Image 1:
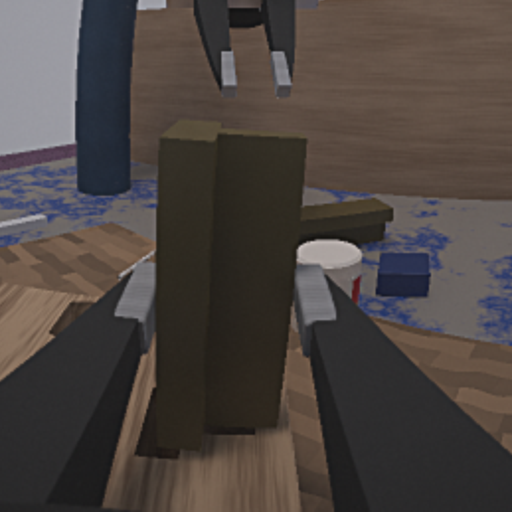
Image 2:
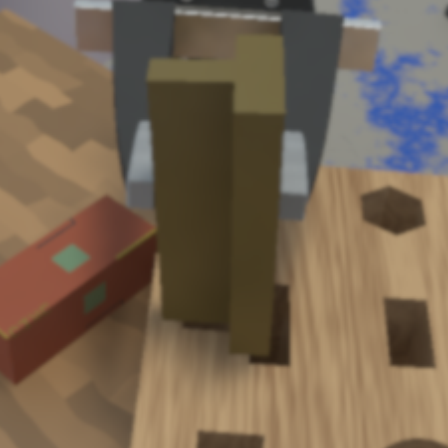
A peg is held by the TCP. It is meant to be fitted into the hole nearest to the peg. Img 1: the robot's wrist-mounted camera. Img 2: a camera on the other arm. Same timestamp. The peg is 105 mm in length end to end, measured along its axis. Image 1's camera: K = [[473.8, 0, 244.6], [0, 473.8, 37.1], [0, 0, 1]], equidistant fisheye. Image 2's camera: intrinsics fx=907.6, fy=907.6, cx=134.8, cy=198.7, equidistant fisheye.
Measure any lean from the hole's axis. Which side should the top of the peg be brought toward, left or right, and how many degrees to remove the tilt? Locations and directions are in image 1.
Left, 4°

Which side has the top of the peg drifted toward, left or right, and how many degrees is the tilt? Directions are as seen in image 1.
Right, 4°

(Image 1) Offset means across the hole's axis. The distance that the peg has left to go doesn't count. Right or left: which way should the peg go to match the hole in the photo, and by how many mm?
Left, 7.7 mm

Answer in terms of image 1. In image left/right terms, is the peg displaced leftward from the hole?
No

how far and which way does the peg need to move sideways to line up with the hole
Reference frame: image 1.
7.7 mm left
